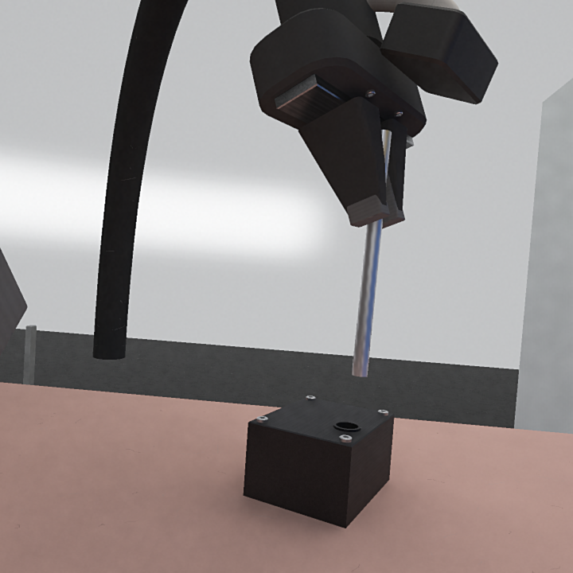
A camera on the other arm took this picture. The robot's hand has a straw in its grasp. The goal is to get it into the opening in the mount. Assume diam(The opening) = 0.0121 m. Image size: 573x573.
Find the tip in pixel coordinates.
x=359, y=375
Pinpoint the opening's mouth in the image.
x=347, y=425
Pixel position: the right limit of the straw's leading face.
x=367, y=376
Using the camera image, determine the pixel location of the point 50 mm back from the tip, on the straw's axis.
x=368, y=281
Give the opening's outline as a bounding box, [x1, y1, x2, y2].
[336, 422, 358, 429]
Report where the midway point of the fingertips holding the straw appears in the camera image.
x=378, y=222
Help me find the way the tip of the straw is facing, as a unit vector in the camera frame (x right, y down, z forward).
[-0.10, 1.00, 0.00]
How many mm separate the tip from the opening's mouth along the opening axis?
28.0 mm
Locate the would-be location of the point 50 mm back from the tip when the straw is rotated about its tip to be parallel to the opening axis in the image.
x=366, y=281
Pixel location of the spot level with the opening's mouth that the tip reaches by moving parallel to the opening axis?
x=355, y=427
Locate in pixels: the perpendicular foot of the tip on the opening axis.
x=351, y=373
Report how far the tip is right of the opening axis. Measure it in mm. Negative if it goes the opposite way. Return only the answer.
4.5
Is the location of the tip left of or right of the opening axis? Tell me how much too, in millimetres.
right, 4.5 mm
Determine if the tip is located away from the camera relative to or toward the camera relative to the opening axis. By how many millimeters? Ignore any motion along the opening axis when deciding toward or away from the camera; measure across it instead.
toward, 2.0 mm
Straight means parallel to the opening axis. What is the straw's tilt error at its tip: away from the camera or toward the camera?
The tip is off by 3° toward the camera.
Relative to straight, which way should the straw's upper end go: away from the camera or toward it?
Its upper end should go toward the camera.
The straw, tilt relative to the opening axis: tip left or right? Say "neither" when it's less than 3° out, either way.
neither
